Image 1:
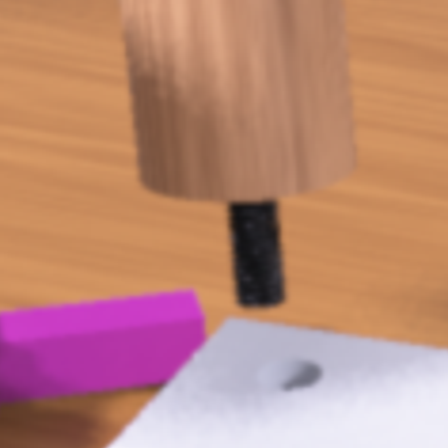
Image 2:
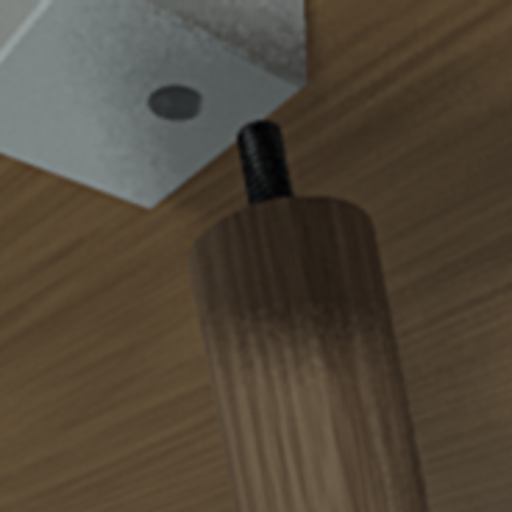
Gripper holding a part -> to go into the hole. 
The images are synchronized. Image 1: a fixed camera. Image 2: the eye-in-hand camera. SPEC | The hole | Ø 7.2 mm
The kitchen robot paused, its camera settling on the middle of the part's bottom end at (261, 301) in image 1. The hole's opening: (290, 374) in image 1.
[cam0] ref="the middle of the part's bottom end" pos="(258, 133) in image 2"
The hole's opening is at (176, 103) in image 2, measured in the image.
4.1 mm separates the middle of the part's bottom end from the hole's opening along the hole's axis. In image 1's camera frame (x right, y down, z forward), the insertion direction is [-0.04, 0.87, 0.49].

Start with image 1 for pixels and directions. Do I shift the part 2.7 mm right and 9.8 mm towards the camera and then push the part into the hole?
Not yet. Swing the part's back end 2° right and 8° towards the camera, pivoting on its tip. Then make that move, and push it straight in.
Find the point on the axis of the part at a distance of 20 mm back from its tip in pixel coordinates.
(245, 128)
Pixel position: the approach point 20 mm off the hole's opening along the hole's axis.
(282, 209)
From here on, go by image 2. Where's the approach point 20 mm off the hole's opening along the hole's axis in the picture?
(182, 258)
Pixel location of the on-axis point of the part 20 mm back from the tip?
(288, 285)
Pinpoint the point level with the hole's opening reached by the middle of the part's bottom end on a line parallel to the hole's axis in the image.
(257, 101)
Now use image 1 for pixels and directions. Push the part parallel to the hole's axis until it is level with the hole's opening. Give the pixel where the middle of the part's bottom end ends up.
(263, 334)
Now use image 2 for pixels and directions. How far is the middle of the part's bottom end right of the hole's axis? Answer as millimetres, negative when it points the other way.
10.1
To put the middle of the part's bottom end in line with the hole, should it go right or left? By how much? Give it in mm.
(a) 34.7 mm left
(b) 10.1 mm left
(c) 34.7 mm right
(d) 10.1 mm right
b
